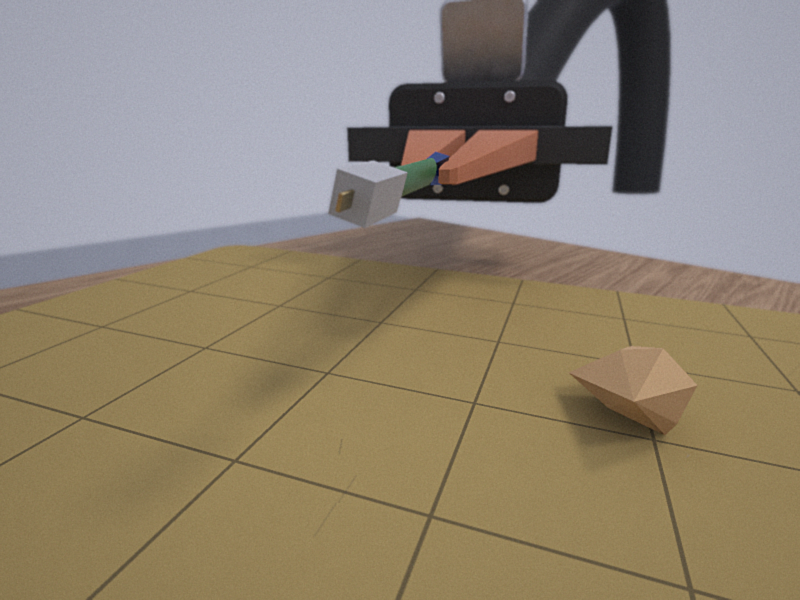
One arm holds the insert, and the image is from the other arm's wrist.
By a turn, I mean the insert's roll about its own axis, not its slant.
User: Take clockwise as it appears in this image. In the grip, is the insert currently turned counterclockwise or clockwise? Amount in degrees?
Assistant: clockwise, 16.0°

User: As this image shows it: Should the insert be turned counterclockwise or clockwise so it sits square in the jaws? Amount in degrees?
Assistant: counterclockwise, 16.0°

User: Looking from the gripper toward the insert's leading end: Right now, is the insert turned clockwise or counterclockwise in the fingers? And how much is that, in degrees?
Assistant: counterclockwise, 16.0°

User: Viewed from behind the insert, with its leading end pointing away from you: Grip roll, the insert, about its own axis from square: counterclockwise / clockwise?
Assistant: counterclockwise
